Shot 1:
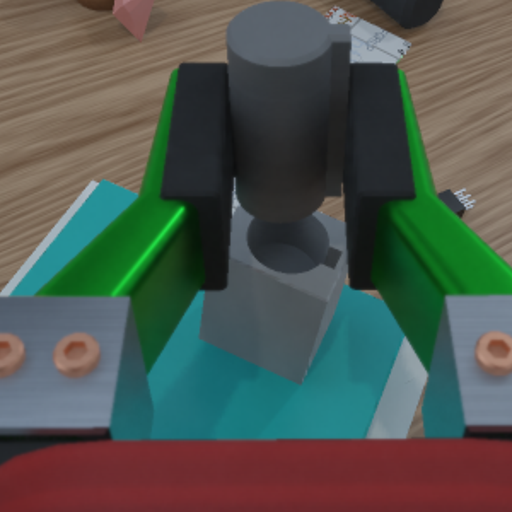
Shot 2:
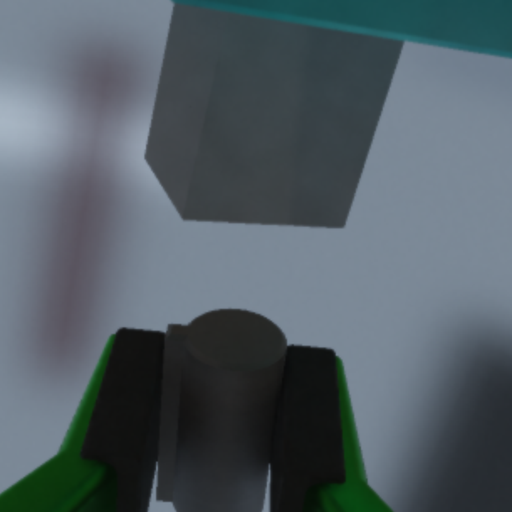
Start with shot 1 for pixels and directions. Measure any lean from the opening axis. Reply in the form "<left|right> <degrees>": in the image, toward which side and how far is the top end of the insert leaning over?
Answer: left 8
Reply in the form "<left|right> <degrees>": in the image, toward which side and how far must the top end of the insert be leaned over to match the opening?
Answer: right 8
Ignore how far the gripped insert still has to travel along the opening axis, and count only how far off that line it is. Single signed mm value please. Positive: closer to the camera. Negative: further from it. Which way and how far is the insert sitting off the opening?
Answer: 5.6
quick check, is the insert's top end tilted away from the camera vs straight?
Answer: yes
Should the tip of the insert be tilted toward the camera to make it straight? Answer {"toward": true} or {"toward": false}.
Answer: {"toward": false}
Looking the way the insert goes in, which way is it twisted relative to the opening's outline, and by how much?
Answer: Counterclockwise, 23°
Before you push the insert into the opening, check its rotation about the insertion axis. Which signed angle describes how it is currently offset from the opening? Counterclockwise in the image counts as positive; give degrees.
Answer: +23°
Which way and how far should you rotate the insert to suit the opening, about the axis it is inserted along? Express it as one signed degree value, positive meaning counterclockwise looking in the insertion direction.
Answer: -23°
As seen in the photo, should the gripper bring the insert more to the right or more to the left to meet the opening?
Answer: It should bring it more to the right.
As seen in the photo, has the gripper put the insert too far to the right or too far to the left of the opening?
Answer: It has put it too far to the left.
